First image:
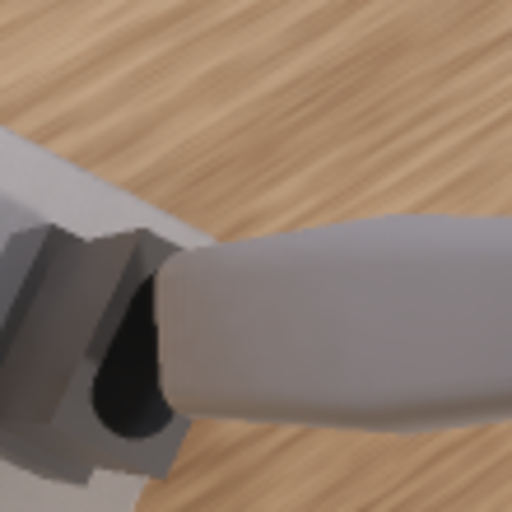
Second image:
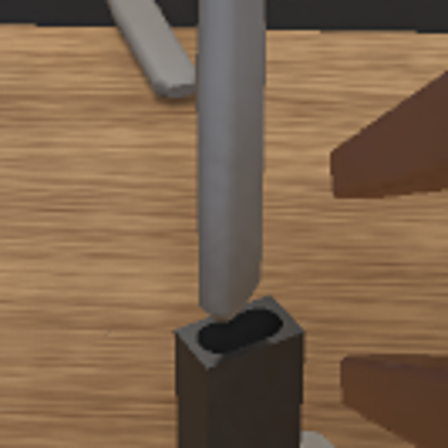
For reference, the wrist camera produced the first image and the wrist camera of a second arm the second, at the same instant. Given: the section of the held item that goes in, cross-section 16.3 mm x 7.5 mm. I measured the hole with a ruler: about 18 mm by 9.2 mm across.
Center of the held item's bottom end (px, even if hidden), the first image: (183, 334)
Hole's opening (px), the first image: (154, 354)
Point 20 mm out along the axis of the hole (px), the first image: (214, 353)
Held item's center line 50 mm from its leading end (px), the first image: (372, 325)
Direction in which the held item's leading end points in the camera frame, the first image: [-0.37, 0.04, 0.93]
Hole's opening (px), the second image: (239, 330)
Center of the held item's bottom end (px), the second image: (230, 306)
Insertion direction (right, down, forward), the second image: [0.02, 0.79, 0.61]
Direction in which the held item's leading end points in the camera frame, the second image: [0.01, 0.79, 0.61]
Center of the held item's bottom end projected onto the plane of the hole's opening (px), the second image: (230, 334)
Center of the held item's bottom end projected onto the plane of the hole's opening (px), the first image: (163, 335)

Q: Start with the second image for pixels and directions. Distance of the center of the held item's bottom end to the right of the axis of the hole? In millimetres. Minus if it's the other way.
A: -1.8

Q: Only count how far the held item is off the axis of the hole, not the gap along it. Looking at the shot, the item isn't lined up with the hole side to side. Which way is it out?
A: Left

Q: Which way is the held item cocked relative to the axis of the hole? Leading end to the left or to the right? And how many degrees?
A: 0 deg

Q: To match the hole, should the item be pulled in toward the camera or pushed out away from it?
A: Pushed out

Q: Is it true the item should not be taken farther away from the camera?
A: No

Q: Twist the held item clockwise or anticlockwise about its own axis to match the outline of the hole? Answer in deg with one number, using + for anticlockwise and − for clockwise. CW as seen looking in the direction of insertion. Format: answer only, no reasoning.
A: -30
